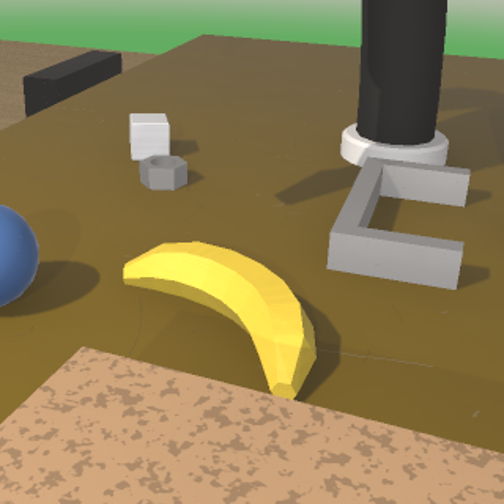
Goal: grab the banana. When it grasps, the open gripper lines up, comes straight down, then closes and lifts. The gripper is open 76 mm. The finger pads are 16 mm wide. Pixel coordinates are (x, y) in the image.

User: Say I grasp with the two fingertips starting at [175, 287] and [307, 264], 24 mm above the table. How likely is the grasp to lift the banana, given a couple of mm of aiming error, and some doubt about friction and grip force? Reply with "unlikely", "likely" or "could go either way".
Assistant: could go either way
